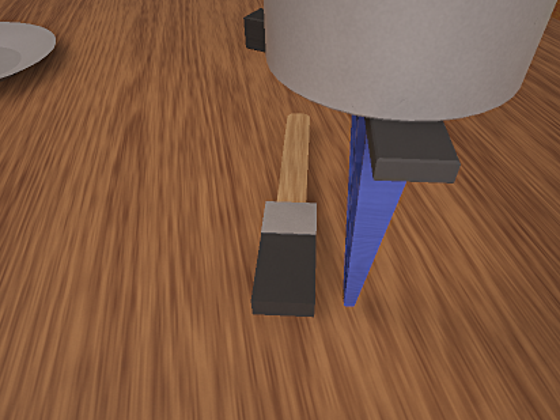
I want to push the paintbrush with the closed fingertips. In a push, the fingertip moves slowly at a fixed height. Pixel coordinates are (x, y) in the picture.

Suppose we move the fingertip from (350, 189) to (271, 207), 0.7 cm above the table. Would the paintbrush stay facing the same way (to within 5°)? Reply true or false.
true
